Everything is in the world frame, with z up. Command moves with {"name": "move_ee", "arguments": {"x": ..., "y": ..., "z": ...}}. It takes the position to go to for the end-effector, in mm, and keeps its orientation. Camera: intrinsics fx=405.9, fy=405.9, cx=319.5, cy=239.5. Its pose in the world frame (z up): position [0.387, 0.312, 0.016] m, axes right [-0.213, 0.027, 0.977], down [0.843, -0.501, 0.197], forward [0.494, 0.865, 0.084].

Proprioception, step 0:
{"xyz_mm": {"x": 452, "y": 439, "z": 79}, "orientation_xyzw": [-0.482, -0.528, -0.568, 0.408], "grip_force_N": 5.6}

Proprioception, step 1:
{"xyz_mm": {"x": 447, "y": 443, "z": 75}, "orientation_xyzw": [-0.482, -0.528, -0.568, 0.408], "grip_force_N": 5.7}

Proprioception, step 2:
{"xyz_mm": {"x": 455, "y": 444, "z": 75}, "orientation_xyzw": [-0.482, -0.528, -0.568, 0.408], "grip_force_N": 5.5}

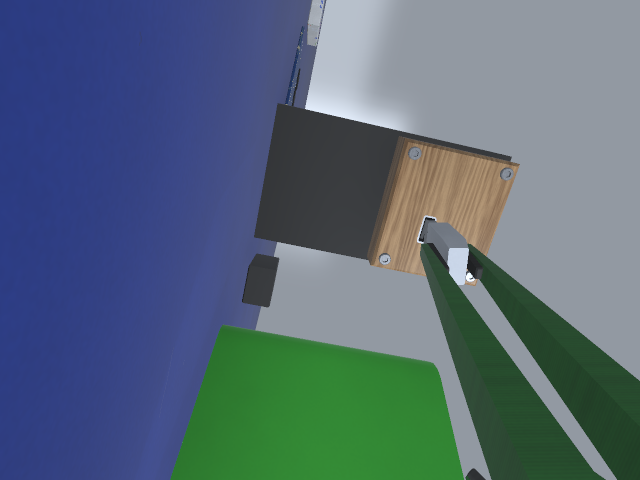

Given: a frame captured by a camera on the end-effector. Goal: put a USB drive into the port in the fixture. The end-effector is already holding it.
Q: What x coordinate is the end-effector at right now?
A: 455
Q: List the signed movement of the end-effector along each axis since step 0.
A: {"x": 3, "y": 5, "z": -4}
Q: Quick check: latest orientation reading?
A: [-0.482, -0.528, -0.568, 0.408]
